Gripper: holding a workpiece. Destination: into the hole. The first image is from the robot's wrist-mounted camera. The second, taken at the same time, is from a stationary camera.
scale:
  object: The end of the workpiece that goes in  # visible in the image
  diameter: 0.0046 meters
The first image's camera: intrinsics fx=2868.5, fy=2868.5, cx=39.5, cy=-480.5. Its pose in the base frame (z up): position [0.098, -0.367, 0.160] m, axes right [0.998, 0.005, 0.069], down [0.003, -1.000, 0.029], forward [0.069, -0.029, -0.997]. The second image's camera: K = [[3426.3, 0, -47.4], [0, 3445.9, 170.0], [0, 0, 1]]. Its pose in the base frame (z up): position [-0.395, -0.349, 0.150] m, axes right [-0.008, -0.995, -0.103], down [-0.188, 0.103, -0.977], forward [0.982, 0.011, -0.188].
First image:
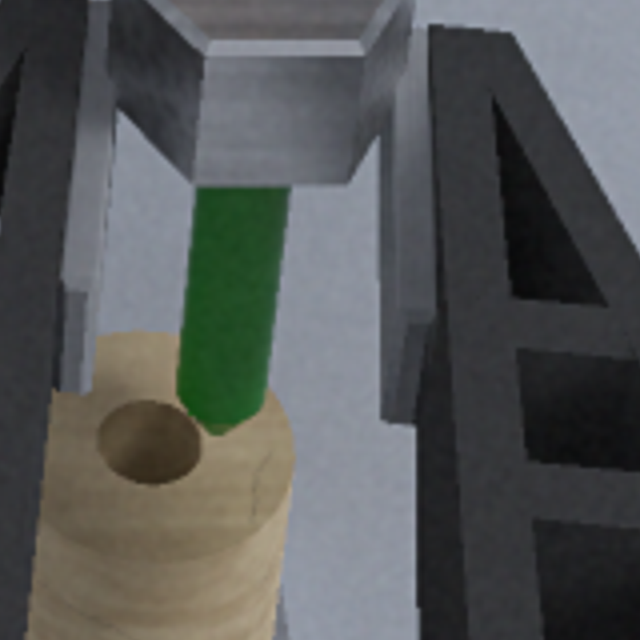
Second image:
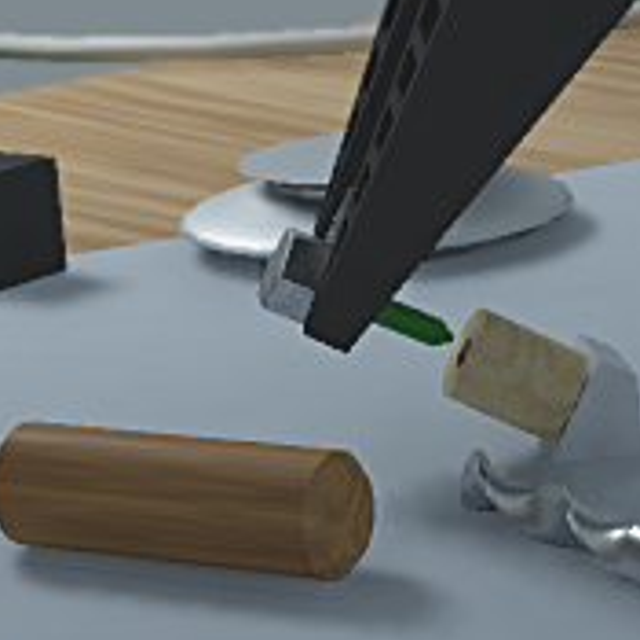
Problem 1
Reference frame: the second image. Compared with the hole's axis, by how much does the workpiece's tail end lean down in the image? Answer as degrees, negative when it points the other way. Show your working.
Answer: Leading end at (453, 339)
30 mm back along its center line: (273, 266)
If it were straight, that would be at (276, 261)
The difference has a component of 6.0 px down in the image
At about 6.57 px/mm, that's 6.0 / 6.57 = 0.9 mm
Its tail end leans asin(0.9 / 30) = 2° that way, so its leading end points up in the image
So: 2
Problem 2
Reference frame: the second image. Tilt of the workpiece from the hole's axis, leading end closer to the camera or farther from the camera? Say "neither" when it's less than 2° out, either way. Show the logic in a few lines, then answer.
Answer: If it were straight, the workpiece would be seen about 76° from end-on
It's seen about 77° from end-on
Its tail end leans 77 - 76 = 1° farther from the camera, so its leading end points closer to the camera
So: neither
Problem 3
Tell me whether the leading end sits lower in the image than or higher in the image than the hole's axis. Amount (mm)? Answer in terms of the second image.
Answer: Higher, 1.0 mm
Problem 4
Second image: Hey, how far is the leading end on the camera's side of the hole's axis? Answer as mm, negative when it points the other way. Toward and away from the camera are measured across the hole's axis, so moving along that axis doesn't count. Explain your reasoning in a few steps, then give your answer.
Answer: The second image: leading end at (453, 339), hole at (464, 352)
The first image: leading end at (216, 428), hole at (150, 442)
Let g be the gap along the axis, d the offset away from the second image's camera, and s the offset downward in the second image
s ≈ -1.0 mm
In the second image it looks 2.3 mm out along the axis: 0.97 g + 0.24 d = 2.3
In the first image it looks 3.3 mm across the axis (right is positive): 0.95 d - 0.31 s = 3.3
Solving: g = 1.6 mm, d = 3.1 mm
So: -3.1
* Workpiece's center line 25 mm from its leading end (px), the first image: (259, 45)
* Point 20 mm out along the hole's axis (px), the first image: (175, 154)
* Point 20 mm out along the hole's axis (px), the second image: (346, 299)
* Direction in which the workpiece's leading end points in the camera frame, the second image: [0.92, 0.38, 0.07]
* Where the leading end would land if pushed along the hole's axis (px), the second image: (462, 343)
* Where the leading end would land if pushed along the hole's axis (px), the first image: (214, 449)
